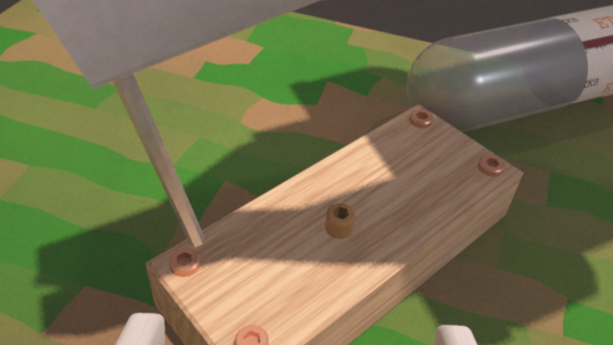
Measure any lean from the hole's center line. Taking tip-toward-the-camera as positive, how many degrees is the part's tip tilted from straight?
-3 degrees
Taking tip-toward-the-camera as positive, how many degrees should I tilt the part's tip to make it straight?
3 degrees
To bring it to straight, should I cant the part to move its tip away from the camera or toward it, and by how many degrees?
Tip toward the camera, 3°
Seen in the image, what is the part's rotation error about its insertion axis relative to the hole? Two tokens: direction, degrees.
clockwise 19
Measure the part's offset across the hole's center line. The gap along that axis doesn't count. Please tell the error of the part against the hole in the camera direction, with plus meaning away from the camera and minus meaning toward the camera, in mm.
-7.4 mm
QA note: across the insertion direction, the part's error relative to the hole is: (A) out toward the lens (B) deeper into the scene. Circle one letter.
A
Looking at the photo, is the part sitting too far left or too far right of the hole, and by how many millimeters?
Too far left, 27.8 mm
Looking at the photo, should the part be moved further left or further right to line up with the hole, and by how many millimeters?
Further right, 27.8 mm
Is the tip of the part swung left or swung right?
It's swung right.
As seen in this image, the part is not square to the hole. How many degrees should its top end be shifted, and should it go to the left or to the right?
10 degrees, to the right
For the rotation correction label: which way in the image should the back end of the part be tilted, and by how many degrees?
Right, 10°
